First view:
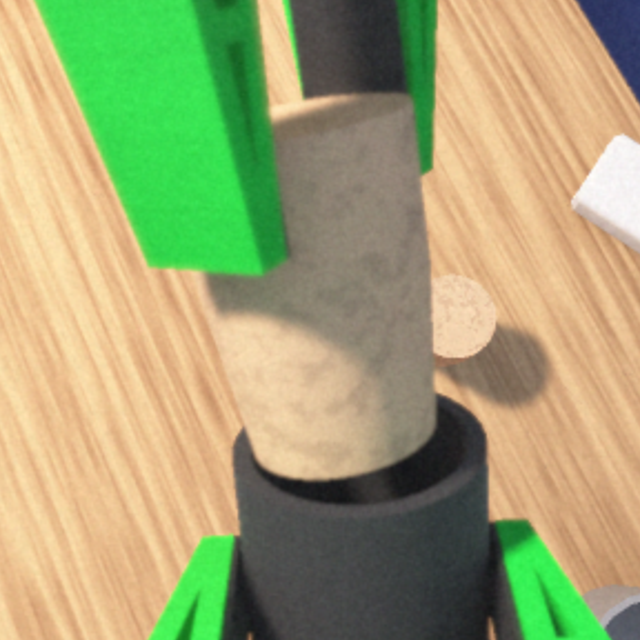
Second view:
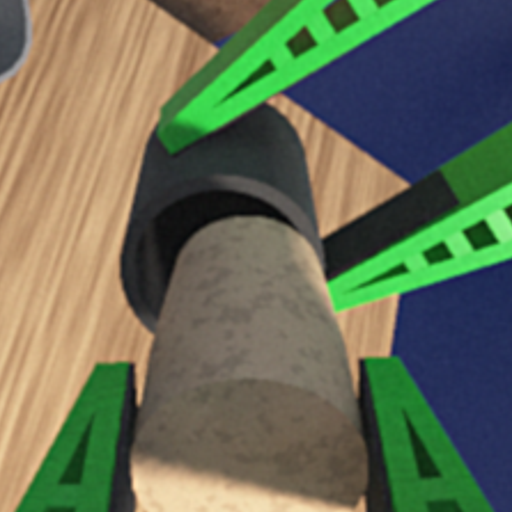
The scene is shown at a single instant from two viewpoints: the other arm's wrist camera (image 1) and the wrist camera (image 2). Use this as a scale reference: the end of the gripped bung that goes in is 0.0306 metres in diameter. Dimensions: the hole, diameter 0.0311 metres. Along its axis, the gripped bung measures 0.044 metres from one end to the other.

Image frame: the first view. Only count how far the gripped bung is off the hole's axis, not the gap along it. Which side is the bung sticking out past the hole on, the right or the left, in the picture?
left

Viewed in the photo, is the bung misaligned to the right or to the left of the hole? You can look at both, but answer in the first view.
Left

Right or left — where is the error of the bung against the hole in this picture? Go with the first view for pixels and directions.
Left

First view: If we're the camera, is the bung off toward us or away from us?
toward us

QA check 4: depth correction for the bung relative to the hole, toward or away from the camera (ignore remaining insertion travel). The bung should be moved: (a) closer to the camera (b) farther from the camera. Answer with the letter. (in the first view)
b

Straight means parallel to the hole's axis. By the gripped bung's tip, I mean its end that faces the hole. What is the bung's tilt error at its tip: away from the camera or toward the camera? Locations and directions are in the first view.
The tip is off by 5° toward the camera.

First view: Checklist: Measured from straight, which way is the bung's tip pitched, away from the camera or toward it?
The tip is pitched 5° toward the camera.

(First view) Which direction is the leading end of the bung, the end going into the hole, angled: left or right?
right

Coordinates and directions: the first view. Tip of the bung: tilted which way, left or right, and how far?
6° to the right

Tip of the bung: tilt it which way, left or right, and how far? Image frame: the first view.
6° to the left
